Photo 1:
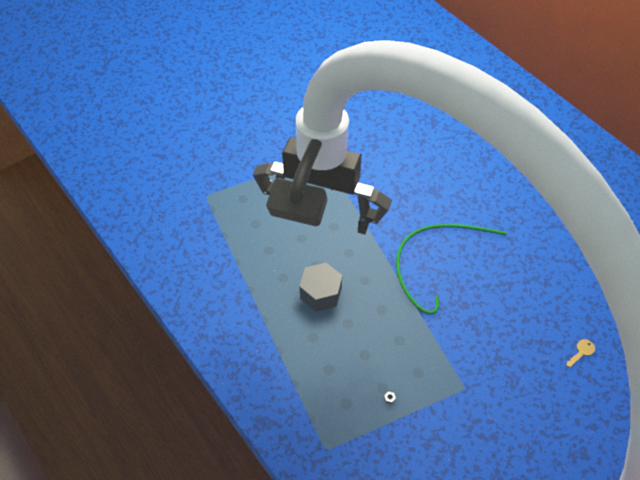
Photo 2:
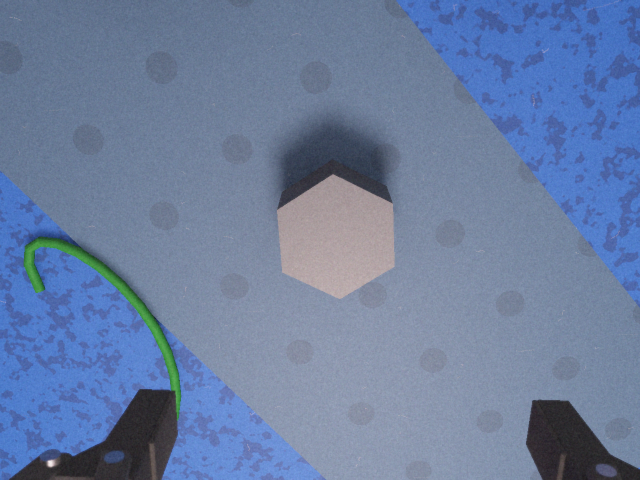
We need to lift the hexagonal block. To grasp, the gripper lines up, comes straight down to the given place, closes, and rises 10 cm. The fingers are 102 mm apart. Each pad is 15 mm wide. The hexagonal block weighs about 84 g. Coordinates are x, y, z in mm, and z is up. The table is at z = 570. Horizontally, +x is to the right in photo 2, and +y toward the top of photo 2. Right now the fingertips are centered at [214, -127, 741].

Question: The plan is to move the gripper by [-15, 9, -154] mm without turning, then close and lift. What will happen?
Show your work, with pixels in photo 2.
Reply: Open fingertips: [213, 224] and [412, 229]
Their height above the table: 17 mm
Way in: clear.
The fingers overlap it by 18 mm from their tips.
Width at the pads: 55 mm
Once gripped, the pads press on it head-on.
Weight: about 84 g
Center of mass: [336, 227], 1 mm horizontally from the middle of where it's gripped
The pads can hold that.
Answer: It's held firmly, and lifts cleanly.

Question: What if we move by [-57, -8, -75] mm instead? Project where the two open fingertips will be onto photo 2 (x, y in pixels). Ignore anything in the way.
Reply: [80, 322] and [331, 329]

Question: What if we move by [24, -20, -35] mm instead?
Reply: [271, 406] and [561, 414]

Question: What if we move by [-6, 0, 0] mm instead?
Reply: [154, 412] and [506, 421]

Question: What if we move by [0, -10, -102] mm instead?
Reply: [229, 299] and [458, 305]
